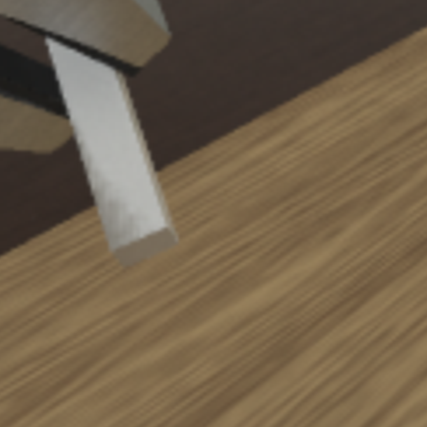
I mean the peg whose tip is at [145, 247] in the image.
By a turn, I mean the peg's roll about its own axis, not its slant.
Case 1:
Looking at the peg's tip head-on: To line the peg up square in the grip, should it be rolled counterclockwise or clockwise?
counterclockwise

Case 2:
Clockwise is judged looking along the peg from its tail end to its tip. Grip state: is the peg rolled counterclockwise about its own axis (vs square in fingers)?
yes

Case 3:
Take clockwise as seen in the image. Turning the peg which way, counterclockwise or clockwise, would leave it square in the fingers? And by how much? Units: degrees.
counterclockwise, 26°

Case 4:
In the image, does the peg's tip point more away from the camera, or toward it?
toward
